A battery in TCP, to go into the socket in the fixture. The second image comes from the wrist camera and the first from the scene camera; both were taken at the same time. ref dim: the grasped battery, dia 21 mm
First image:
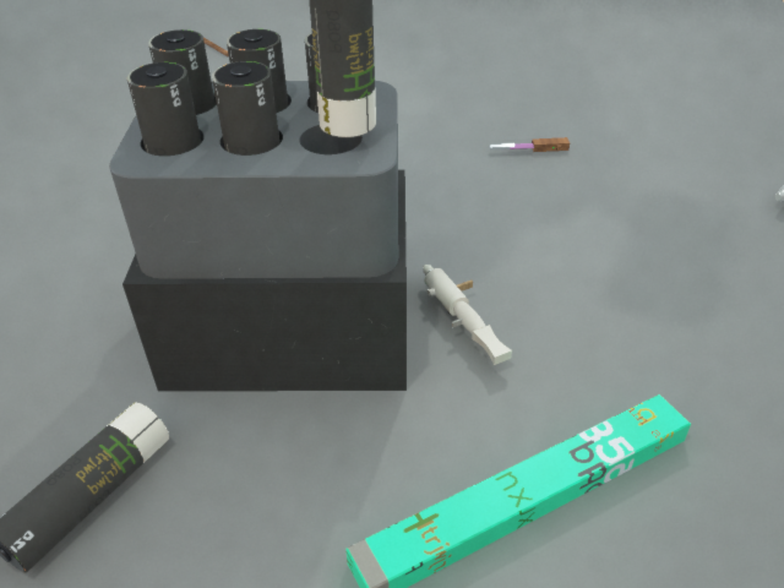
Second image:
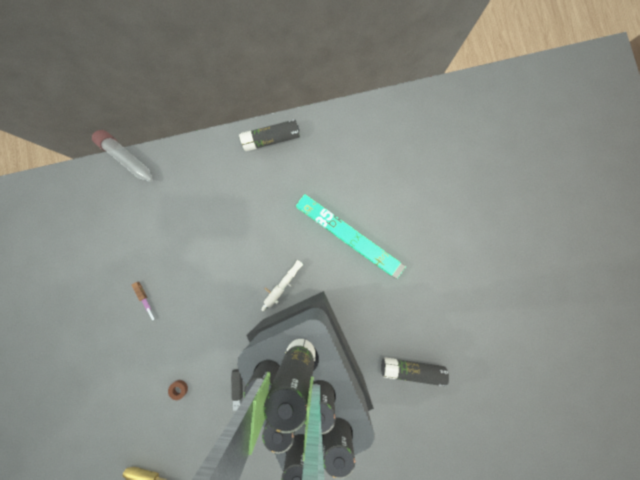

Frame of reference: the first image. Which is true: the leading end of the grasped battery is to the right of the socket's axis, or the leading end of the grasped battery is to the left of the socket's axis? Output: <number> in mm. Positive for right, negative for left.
+7
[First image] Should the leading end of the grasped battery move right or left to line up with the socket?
Left
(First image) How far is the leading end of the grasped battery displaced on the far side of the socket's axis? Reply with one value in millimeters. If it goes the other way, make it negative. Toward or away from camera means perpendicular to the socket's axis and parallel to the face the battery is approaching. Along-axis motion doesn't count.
-2
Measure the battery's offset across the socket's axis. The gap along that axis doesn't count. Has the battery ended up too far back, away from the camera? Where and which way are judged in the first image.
No
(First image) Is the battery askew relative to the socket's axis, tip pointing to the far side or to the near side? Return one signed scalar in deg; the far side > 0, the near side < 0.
0
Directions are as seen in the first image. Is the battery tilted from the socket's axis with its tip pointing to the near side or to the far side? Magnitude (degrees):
0°
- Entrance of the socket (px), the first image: [330, 138]
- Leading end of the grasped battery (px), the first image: [348, 123]
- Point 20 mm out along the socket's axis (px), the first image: [327, 89]
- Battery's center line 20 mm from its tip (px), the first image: [345, 72]
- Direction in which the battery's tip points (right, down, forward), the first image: [0.01, 0.75, 0.66]
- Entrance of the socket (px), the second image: [303, 358]
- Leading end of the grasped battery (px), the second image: [300, 353]
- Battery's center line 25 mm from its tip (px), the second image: [297, 367]
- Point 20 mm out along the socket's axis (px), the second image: [301, 370]
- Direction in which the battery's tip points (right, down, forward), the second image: [0.04, 0.05, 1.00]
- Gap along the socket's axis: 7 mm
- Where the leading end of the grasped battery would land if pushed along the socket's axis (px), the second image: [301, 349]
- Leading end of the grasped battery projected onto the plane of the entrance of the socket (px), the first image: [348, 140]
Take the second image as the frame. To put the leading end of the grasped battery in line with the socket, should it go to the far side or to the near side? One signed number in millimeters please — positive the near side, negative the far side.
-6
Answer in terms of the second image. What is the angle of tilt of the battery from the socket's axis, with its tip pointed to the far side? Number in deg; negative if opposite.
0
